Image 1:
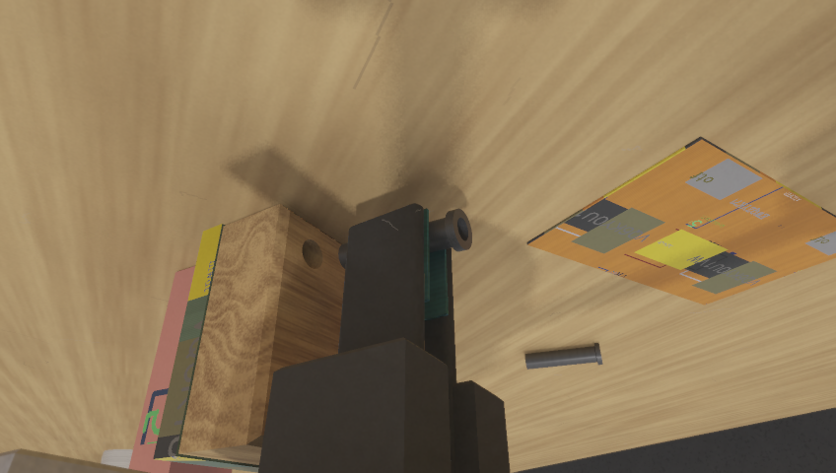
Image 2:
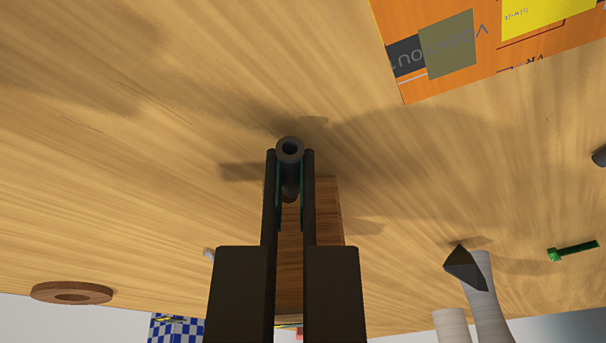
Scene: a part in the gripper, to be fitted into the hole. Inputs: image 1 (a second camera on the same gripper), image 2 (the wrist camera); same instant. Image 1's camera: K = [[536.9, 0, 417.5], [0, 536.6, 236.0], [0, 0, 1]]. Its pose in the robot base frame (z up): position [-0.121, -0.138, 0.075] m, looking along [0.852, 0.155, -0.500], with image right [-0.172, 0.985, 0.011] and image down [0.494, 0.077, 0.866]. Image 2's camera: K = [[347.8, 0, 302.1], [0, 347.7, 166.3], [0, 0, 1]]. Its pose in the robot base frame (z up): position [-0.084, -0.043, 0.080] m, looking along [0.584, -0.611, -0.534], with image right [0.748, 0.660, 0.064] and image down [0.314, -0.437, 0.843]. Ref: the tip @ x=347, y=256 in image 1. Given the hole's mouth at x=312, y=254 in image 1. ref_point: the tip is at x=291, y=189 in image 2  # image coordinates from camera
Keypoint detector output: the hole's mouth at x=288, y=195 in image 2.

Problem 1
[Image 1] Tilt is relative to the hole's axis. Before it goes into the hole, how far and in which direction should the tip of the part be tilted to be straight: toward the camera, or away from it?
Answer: 2° toward the camera

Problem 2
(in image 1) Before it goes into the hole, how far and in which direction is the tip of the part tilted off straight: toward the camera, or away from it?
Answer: 2° away from the camera

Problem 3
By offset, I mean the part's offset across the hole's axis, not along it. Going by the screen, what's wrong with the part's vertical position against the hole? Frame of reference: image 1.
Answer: It's low

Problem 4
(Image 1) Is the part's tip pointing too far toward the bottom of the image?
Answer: No

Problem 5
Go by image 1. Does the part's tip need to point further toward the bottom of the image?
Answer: Yes
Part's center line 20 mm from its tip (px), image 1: x=416, y=240
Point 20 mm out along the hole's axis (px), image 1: x=377, y=232
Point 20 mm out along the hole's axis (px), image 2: x=286, y=170
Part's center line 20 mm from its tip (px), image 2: x=290, y=165
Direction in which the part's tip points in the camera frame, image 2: [-0.01, 0.48, 0.88]
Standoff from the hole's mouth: 10.1 mm
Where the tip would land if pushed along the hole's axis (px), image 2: x=292, y=201
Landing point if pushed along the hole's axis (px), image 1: x=315, y=267
